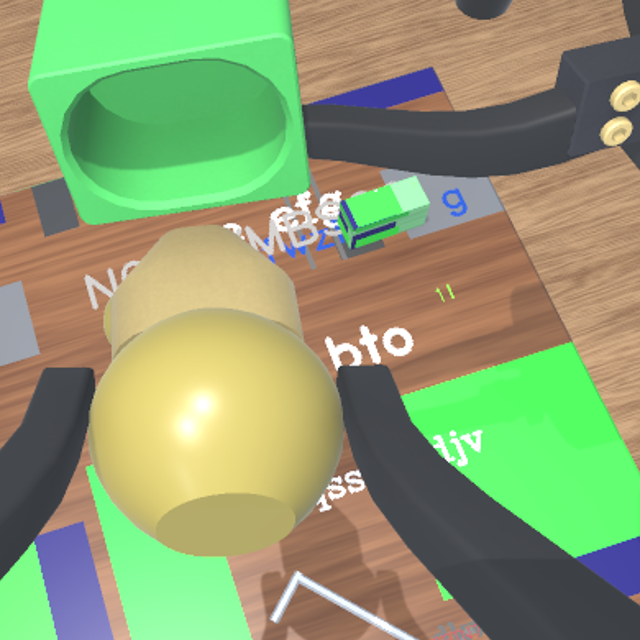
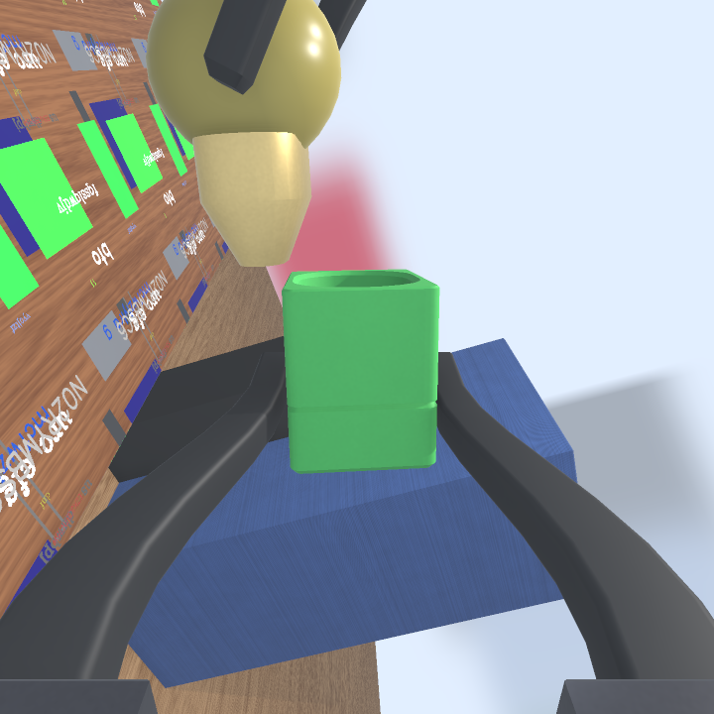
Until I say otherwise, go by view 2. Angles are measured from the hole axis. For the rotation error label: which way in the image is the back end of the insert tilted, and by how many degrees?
Left, 2°

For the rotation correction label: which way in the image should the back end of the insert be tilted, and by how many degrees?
Right, 2°

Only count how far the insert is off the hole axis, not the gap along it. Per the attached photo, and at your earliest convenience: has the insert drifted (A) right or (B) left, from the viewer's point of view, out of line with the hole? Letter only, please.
B

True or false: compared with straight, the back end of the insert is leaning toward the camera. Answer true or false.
true
